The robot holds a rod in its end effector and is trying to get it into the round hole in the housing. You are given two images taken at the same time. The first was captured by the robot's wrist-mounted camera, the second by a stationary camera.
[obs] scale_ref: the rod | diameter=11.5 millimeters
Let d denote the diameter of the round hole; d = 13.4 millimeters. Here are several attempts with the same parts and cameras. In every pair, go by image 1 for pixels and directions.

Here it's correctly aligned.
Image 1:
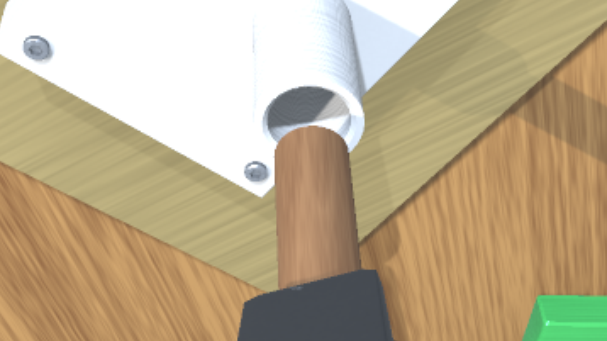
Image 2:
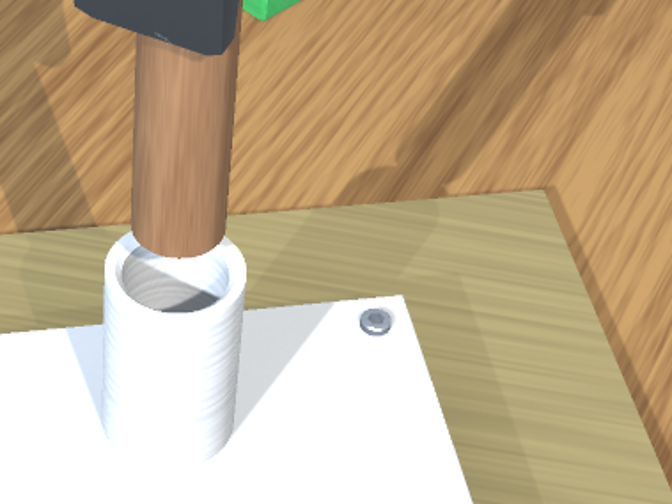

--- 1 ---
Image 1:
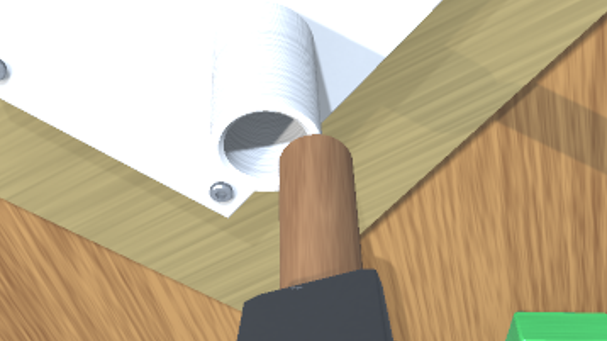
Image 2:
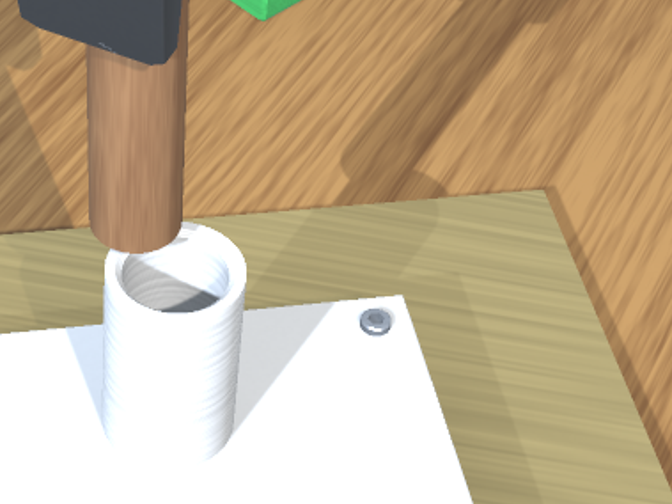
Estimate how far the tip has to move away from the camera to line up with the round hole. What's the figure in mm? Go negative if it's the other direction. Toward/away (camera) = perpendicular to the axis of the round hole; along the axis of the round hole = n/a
-0.9

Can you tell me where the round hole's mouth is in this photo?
(266, 149)

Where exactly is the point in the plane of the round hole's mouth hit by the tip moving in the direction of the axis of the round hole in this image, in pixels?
(315, 152)

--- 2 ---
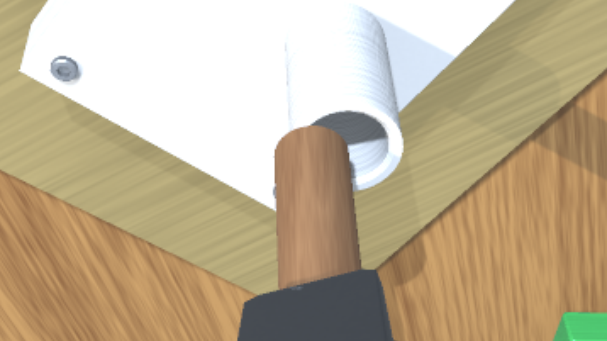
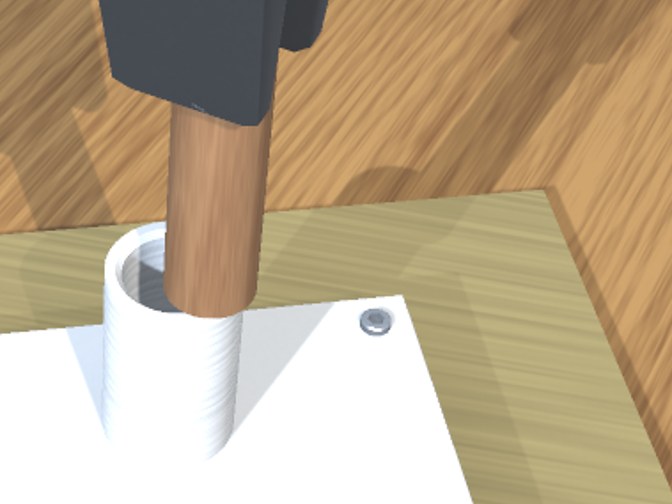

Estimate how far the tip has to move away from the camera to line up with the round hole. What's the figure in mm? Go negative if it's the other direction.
0.4

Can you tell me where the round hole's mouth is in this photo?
(346, 149)

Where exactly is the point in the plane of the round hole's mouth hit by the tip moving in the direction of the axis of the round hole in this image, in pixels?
(311, 150)

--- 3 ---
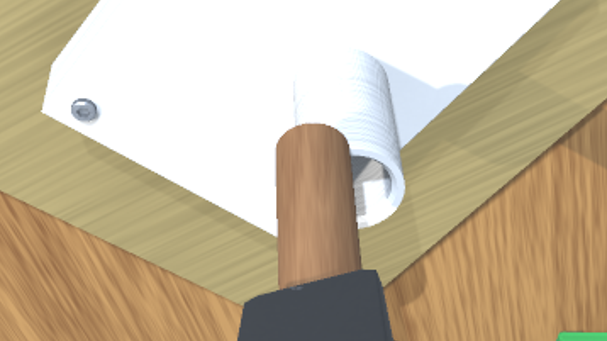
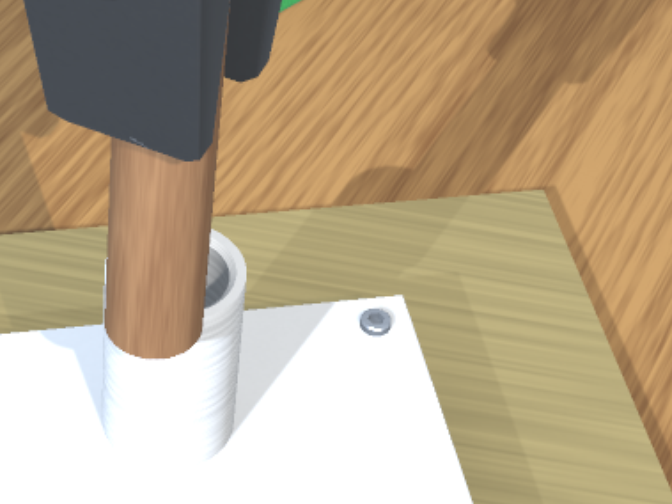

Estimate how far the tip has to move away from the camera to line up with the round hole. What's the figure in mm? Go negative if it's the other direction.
12.0

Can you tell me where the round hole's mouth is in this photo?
(351, 190)

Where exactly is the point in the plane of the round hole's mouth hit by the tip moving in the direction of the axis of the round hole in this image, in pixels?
(311, 136)

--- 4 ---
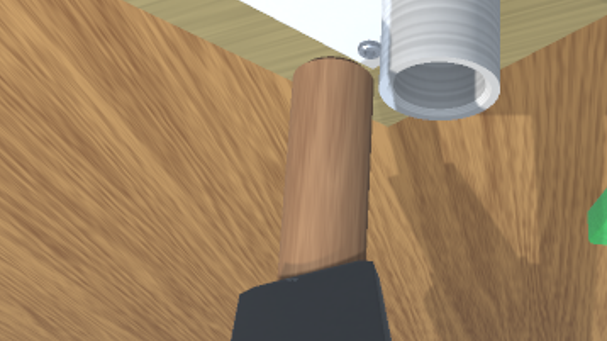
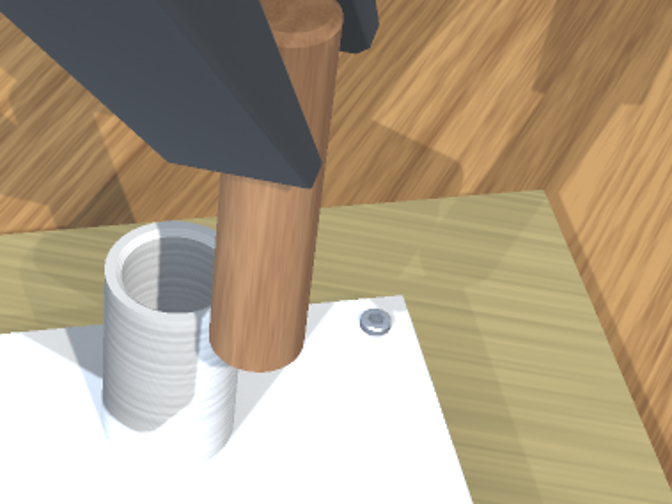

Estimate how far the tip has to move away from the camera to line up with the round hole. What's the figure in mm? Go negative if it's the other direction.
3.3

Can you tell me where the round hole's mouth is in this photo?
(439, 90)

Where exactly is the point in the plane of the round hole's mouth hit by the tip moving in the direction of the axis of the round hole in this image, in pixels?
(333, 73)
